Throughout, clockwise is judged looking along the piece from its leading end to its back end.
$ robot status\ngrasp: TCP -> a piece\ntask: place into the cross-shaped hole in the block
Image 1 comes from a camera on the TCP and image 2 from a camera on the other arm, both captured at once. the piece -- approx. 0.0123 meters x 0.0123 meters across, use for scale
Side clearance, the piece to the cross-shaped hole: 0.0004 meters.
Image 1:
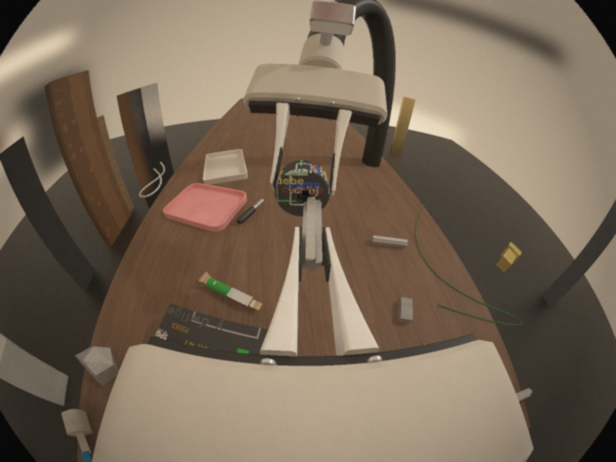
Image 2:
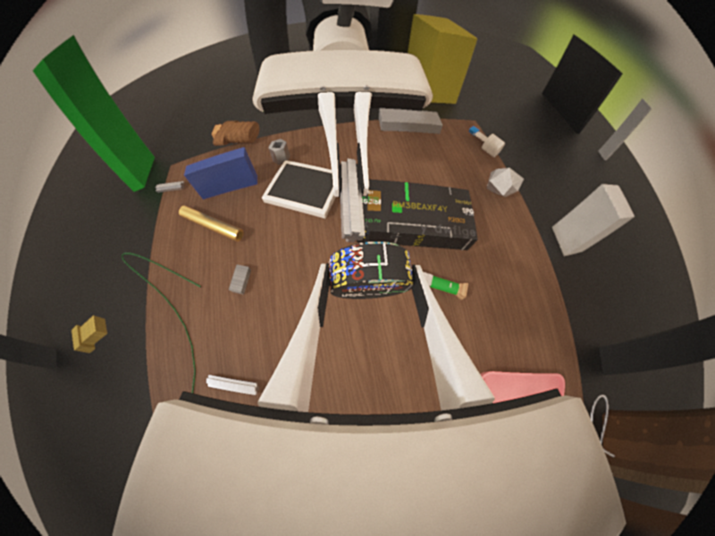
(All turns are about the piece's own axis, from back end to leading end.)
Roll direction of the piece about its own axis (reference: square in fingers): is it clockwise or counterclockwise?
Clockwise

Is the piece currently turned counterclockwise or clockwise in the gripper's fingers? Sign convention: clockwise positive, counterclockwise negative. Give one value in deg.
+13
